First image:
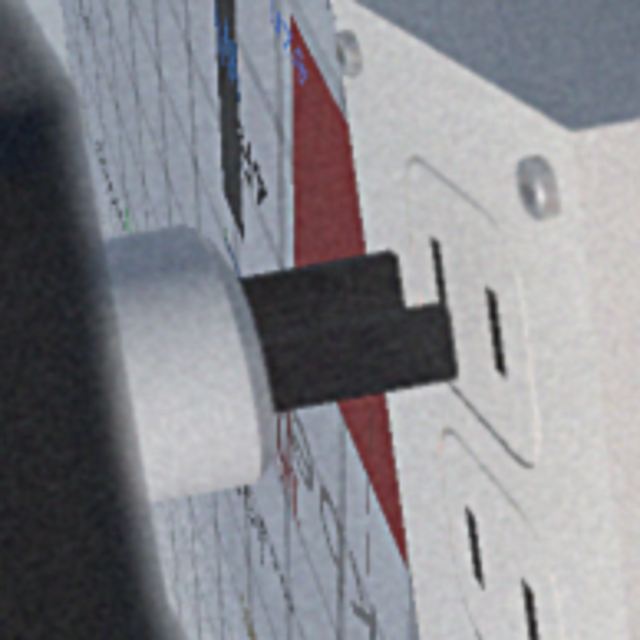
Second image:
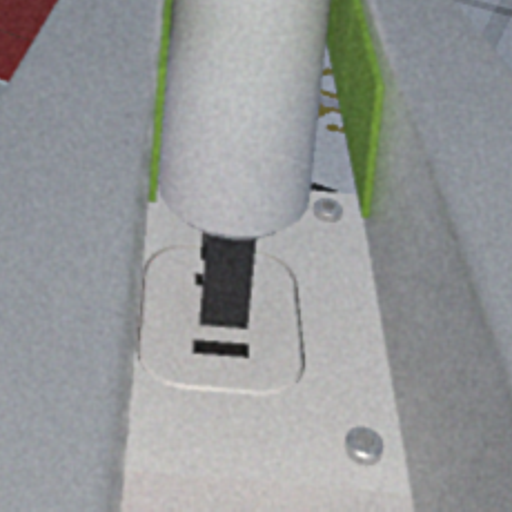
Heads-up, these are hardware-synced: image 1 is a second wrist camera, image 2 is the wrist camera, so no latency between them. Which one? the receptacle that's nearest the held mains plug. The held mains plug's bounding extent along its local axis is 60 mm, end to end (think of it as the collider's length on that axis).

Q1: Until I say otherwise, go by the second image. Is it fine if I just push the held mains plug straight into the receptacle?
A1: Yes. It's lined up and straight, so guide it straight in.
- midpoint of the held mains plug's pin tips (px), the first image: x=426, y=311
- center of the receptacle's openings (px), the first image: x=466, y=303
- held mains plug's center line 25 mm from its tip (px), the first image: x=132, y=365
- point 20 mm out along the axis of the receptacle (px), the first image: x=230, y=346
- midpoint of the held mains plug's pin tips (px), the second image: x=222, y=291
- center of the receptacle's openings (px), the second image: x=220, y=313
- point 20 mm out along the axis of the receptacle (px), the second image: x=234, y=181
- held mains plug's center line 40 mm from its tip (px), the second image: x=248, y=16
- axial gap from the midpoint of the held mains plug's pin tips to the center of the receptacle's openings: 3.4 mm
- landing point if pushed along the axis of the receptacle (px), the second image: x=220, y=313
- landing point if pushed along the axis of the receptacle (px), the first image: x=466, y=303

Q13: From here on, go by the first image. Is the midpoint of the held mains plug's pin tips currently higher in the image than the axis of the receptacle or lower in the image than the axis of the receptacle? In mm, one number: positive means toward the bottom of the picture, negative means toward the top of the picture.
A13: 0.0
